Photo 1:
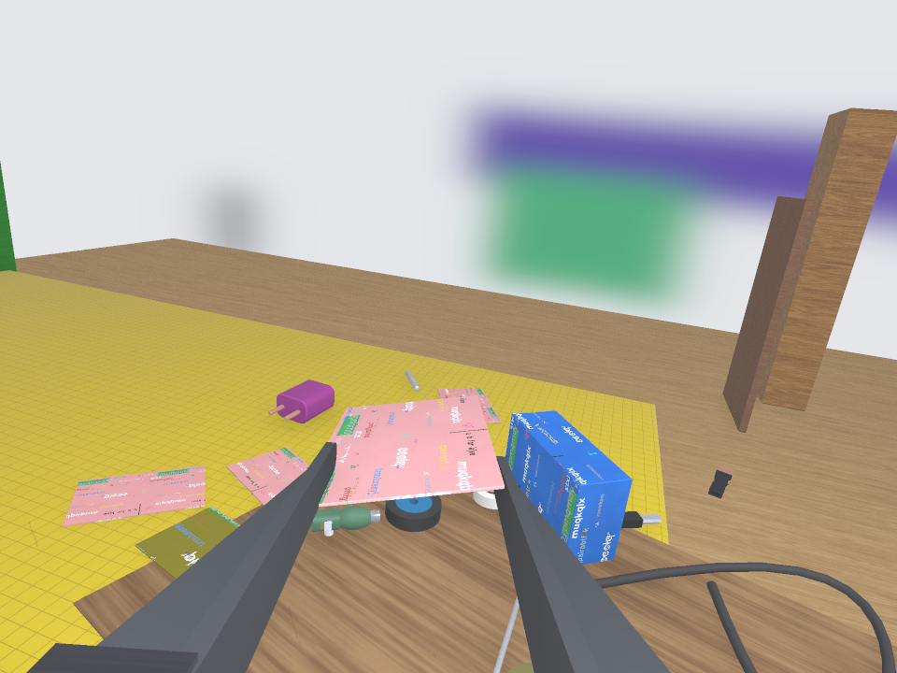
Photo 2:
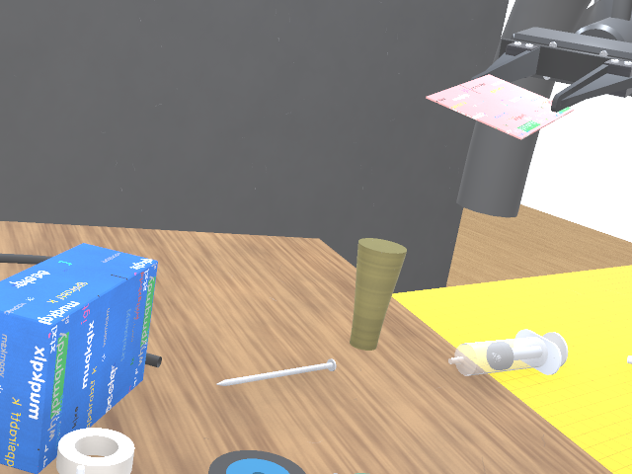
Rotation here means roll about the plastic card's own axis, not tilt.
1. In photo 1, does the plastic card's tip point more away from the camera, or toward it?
away
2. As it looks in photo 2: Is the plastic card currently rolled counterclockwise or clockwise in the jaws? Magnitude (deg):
11° clockwise
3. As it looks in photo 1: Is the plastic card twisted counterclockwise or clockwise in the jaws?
counterclockwise
